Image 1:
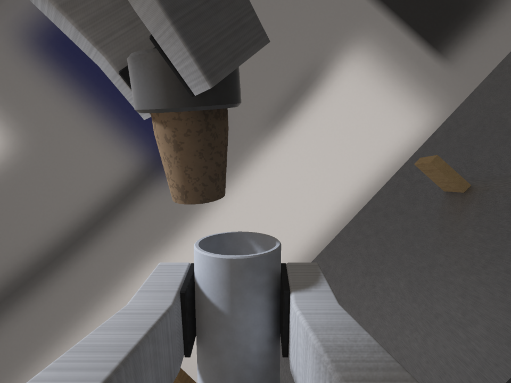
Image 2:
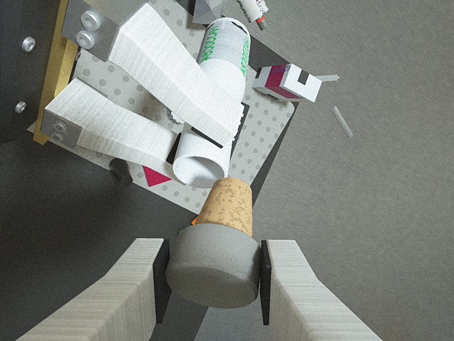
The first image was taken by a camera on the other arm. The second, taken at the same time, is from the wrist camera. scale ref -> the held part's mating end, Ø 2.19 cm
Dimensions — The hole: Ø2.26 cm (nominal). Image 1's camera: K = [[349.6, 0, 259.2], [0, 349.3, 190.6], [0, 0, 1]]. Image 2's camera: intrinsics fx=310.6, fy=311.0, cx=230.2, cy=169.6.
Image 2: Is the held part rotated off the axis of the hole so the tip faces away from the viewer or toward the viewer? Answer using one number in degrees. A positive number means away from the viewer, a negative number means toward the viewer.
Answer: +6
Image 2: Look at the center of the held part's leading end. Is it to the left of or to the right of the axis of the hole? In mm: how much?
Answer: 15.1 mm right
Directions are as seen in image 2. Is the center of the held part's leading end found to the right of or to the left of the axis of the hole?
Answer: Right
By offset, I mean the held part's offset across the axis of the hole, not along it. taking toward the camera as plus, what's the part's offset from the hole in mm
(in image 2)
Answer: +6.9 mm
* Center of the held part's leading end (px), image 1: [199, 196]
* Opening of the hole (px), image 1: [237, 242]
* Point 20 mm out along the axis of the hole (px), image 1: [237, 174]
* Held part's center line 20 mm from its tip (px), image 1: [192, 132]
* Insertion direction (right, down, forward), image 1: [0.00, 0.99, 0.15]
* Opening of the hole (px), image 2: [199, 172]
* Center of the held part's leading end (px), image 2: [232, 191]
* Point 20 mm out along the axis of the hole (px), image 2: [191, 210]
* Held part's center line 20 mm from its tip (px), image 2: [223, 231]
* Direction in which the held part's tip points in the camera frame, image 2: [0.17, -0.70, 0.70]
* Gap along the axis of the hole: 11.8 mm
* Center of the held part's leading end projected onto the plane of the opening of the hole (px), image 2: [234, 168]
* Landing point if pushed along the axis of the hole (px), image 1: [200, 232]
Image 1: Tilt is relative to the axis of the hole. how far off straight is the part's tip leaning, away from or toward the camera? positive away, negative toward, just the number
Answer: +6°
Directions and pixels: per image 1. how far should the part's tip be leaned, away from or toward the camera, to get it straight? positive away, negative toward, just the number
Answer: -6°
